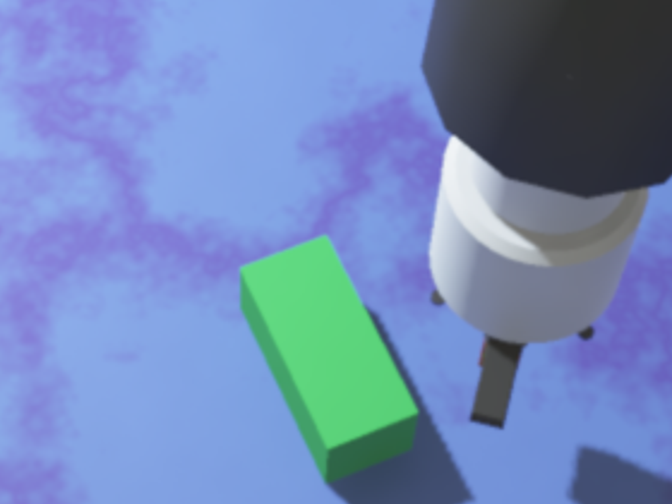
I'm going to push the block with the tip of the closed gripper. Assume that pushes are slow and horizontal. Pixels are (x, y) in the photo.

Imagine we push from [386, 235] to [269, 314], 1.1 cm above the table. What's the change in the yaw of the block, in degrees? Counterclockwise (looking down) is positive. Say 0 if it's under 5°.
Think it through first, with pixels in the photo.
In the photo, it goes mostly left.
The center of mass is at [325, 358]. Projected to the push's height, it's at [325, 364].
The push's line passes above the center of mass.
Pushing left, above the center of mass, turns it counterclockwise.
Answer: 45
